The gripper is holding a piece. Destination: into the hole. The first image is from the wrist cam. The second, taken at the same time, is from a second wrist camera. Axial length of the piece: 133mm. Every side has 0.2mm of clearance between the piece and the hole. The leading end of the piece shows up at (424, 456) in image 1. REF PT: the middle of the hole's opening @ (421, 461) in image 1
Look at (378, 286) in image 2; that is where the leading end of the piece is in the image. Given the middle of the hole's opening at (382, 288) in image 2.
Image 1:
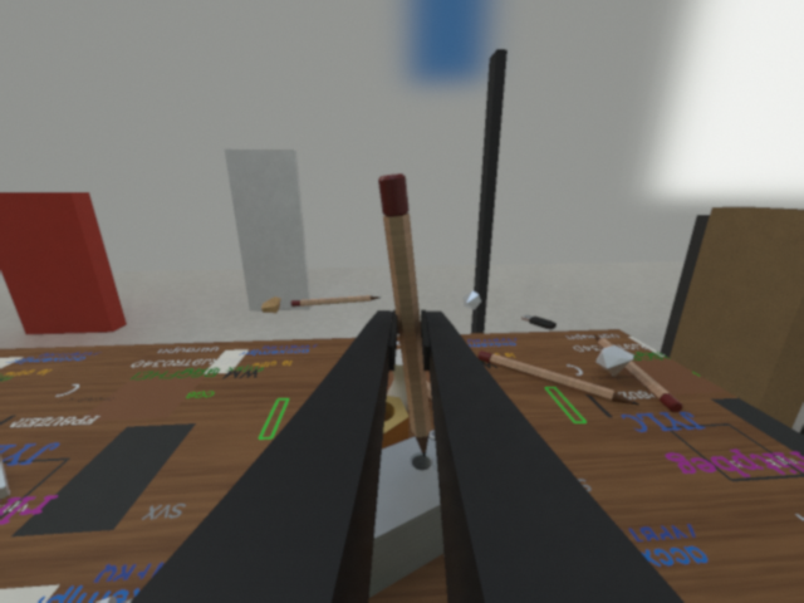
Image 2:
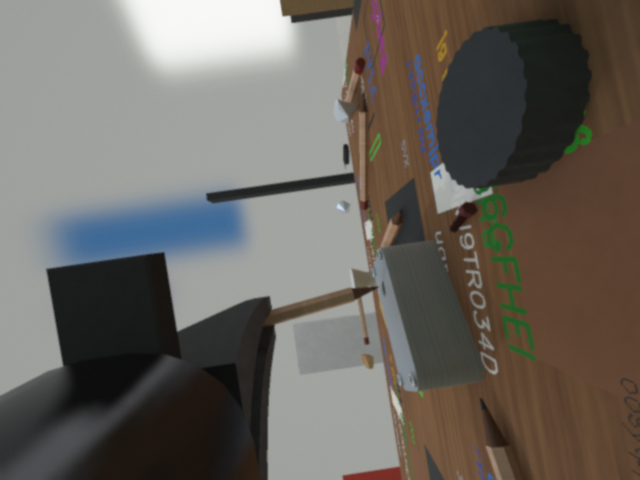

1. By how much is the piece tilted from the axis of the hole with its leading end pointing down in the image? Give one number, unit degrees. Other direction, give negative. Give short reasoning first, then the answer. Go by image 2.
Leading end at (378, 286)
50 mm back along its center line: (303, 308)
If it were straight, that would be at (302, 298)
The difference has a component of 10.2 px down in the image
At about 1.61 px/mm, that's 10.2 / 1.61 = 6.3 mm
Its tail end leans asin(6.3 / 50) = 7° that way, so its leading end points up in the image
=> -7

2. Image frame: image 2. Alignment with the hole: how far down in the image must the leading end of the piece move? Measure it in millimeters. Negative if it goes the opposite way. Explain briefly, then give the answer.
Leading end at (378, 286), hole at (382, 288)
Gap along the axis ≈ 2.8 mm
Pushed straight in, it lands at (382, 286)
Its miss has a component of 2.1 px up in the image
Scale that way ≈ 1.57 px/mm
Offset = 2.1 / 1.57 = 1.3 mm
=> 1.3

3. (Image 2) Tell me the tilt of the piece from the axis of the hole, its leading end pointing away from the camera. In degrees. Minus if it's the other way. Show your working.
If it were straight, the piece would be seen about 79° from end-on
It's seen about 75° from end-on
Its tail end leans 79 - 75 = 4° towards the camera, so its leading end points away from the camera
=> 4

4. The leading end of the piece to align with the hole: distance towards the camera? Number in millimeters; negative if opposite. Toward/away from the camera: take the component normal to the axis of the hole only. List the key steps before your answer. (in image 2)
Image 2: leading end at (378, 286), hole at (382, 288)
Image 1: leading end at (424, 456), hole at (421, 461)
Let g be the gap along the axis, d the offset away from image 2's camera, and s the offset downward in image 2
s ≈ -1.3 mm
In image 2 it looks 2.7 mm out along the axis: 0.98 g + 0.21 d = 2.7
In image 1 it looks 2.0 mm out along the axis: 0.72 g + 0.67 d - 0.19 s = 2.0
Solving: g = 2.9 mm, d = -0.4 mm
=> -0.4
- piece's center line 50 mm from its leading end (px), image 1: (414, 375)
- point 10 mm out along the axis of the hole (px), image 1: (422, 444)
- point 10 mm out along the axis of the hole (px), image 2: (367, 290)
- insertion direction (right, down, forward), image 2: [0.99, -0.14, 0.01]
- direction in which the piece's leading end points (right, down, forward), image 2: [0.96, -0.25, 0.11]
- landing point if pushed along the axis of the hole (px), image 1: (424, 461)

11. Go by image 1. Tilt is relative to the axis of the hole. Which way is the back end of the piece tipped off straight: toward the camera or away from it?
The back end is tipped toward the camera.

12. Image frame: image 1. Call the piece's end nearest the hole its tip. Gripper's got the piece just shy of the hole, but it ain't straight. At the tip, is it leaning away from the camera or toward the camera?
Away
